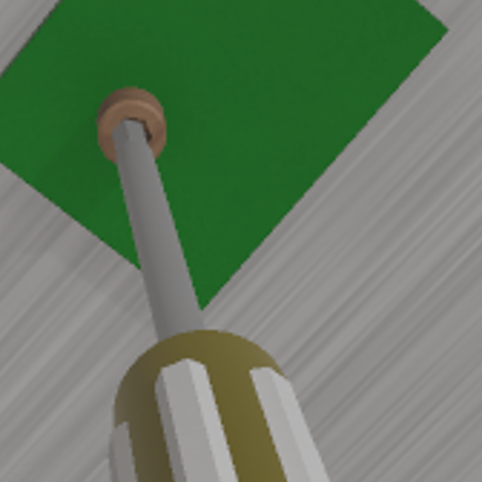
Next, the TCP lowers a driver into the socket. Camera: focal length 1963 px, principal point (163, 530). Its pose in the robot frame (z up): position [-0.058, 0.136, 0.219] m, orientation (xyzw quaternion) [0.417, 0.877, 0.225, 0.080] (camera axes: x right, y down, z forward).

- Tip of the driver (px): (128, 135)
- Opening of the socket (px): (132, 135)
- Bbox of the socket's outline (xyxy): [112, 116, 151, 153]
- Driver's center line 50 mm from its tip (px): (165, 275)
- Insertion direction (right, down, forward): [-0.05, -0.46, 0.89]
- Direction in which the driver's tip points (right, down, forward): [-0.08, -0.42, 0.90]
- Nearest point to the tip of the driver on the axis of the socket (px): (132, 138)
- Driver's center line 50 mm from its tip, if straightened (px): (146, 299)
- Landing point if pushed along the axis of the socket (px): (128, 132)
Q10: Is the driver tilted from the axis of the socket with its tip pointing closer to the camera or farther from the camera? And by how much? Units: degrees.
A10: Farther, 2.2°
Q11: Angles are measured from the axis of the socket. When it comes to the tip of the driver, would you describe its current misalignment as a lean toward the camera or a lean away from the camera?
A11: Away
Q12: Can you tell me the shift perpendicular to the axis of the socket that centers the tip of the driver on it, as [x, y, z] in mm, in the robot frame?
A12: [0.0, 0.6, 0.0]
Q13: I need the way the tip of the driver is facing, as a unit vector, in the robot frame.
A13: [0.05, 0.00, -1.00]
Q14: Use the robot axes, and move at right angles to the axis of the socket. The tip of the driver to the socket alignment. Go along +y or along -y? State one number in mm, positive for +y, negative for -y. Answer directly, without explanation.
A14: +0.6
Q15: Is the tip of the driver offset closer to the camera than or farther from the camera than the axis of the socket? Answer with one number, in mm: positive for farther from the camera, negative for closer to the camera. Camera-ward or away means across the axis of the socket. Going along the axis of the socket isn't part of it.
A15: -0.4
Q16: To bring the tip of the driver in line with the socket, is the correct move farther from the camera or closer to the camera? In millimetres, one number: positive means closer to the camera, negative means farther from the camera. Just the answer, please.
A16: -0.4
